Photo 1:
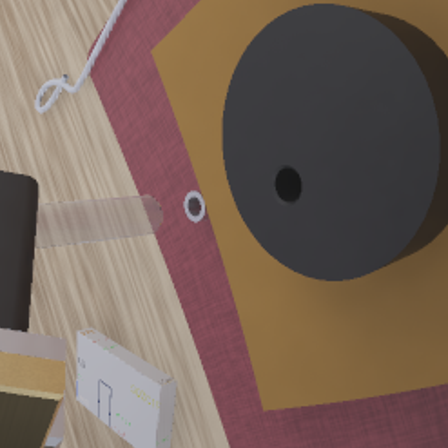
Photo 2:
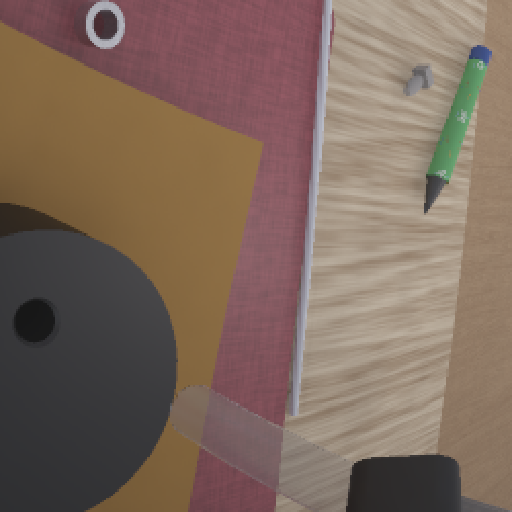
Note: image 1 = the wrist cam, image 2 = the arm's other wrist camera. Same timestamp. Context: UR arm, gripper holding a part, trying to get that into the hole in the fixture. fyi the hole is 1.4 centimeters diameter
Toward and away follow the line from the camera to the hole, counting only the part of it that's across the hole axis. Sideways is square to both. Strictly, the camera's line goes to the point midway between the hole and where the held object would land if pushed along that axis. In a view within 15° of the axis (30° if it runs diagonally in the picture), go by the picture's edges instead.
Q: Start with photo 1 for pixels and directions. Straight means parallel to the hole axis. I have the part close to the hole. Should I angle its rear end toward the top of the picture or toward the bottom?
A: Bottom
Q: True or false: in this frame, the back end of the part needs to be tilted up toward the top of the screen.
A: False
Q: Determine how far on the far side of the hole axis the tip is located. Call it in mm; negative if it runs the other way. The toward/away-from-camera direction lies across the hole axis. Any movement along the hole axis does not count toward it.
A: 3.3
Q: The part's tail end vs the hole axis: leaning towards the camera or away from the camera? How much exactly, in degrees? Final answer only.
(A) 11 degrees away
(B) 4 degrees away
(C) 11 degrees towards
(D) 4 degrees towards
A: D
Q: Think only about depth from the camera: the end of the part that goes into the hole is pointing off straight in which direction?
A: Away from the camera
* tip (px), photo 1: [150, 214]
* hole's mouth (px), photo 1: [286, 185]
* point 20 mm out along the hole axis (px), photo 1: [253, 191]
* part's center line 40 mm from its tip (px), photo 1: [48, 225]
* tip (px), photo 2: [189, 407]
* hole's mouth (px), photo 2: [37, 323]
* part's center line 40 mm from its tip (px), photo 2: [336, 487]
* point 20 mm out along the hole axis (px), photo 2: [72, 348]
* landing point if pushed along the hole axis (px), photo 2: [36, 311]
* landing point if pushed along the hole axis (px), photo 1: [280, 191]
